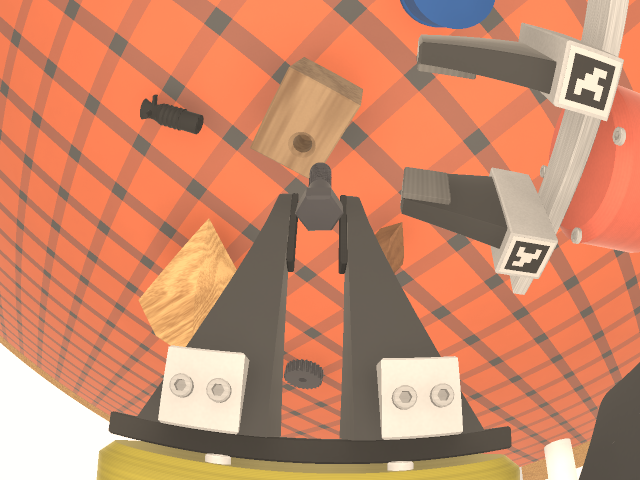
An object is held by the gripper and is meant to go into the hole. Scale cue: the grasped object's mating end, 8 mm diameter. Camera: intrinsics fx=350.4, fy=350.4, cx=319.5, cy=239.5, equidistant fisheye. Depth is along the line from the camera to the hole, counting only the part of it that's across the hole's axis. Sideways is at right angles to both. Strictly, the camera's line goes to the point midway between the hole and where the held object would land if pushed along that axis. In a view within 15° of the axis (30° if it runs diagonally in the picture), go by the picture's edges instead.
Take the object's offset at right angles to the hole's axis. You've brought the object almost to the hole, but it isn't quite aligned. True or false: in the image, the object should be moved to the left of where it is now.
True

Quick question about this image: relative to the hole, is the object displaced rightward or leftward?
It's displaced rightward.

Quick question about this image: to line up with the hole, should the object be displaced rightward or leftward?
It should be displaced leftward.

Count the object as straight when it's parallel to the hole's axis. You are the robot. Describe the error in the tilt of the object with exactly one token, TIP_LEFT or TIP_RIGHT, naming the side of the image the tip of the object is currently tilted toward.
TIP_LEFT
